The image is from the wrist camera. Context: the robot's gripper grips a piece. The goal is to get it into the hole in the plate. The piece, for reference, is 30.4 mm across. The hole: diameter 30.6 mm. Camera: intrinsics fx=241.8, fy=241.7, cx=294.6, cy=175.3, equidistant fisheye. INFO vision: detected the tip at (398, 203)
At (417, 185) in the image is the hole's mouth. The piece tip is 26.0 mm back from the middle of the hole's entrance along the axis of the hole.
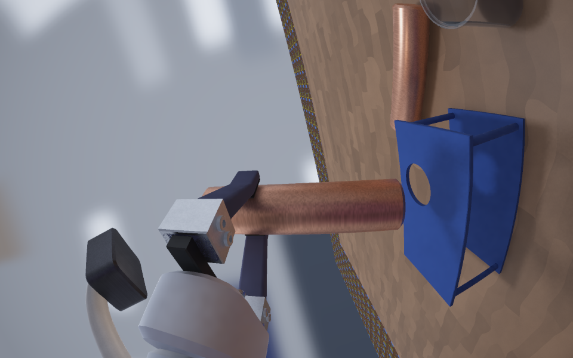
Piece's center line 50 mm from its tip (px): (315, 208)
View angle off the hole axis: 60°
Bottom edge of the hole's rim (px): (424, 205)
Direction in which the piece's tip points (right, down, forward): [0.99, -0.05, -0.14]
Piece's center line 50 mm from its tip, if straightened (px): (319, 230)
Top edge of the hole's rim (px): (410, 164)
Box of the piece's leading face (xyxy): [393, 181, 405, 226]
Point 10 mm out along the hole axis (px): (405, 189)
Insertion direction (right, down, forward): [0.96, -0.27, 0.06]
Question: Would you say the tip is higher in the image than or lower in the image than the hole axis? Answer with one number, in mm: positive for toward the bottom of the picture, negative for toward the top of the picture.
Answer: +7
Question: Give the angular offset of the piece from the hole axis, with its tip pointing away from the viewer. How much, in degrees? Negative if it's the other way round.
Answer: -8
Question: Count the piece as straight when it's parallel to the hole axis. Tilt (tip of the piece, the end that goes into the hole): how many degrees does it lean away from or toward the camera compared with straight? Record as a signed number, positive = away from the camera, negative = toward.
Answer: -8°
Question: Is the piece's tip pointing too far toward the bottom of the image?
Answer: Yes
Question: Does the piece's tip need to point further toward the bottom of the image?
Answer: No
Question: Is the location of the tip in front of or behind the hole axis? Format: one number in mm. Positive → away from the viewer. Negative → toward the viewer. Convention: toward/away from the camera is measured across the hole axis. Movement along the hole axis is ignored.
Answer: -16
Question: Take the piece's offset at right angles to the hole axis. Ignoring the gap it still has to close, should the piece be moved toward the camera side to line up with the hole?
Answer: No
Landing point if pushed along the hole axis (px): (432, 191)
